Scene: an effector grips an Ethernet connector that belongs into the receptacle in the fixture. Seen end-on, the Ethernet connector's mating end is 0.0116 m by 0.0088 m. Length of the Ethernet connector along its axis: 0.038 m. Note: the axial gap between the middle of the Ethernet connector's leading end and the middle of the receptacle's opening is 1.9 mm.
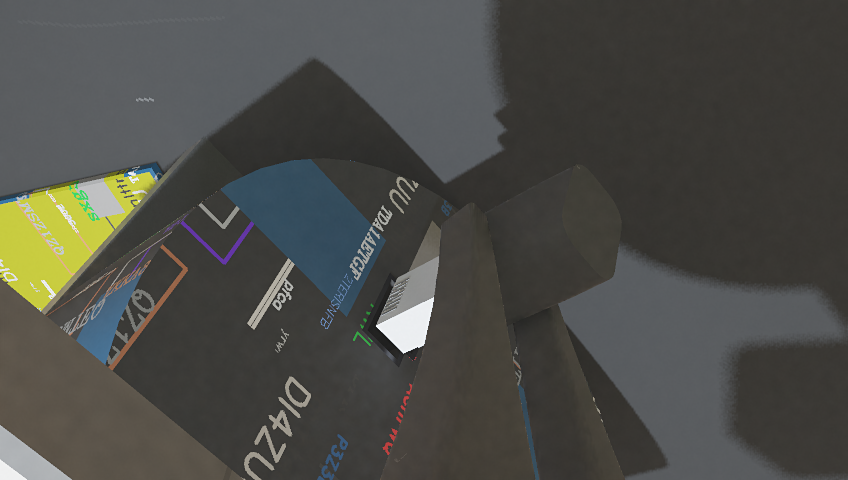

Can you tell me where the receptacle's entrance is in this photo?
[394, 318]
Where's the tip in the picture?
[399, 315]
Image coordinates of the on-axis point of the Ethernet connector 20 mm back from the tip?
[493, 268]
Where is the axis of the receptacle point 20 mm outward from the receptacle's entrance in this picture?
[488, 277]
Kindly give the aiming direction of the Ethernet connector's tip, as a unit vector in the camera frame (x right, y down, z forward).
[-0.72, 0.39, 0.58]
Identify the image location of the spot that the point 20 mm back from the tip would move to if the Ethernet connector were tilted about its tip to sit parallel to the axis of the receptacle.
[494, 272]
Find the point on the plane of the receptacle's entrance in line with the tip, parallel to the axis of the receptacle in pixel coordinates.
[391, 318]
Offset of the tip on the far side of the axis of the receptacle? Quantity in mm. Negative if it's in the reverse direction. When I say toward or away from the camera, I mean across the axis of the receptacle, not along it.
-0.7
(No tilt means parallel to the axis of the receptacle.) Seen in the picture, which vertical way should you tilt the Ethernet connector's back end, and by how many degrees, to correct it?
Down, 2°
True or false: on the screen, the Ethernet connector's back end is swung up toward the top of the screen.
True
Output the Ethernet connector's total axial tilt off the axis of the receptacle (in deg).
2°
